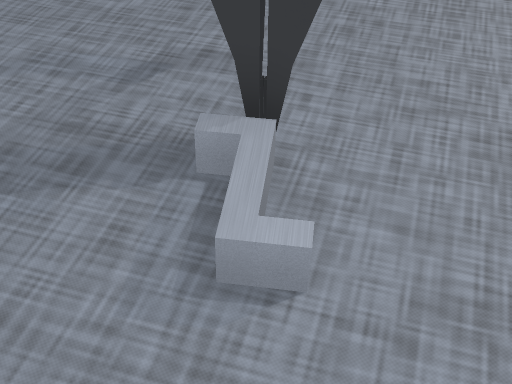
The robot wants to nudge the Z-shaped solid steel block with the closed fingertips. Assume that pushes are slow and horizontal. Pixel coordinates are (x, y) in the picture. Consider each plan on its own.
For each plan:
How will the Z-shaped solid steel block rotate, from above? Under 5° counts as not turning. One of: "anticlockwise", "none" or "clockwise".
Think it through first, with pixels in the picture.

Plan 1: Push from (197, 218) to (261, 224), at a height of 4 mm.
Center of mass: (248, 194)
Looking along the push, its line passes 11 mm right of the center of mass.
Pushing on the right turns it counterclockwise.
Answer: anticlockwise

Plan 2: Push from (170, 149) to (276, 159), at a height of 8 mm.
Center of mass: (248, 194)
Looking along the push, its line passes 39 mm left of the center of mass.
Pushing on the left turns it clockwise.
Answer: clockwise
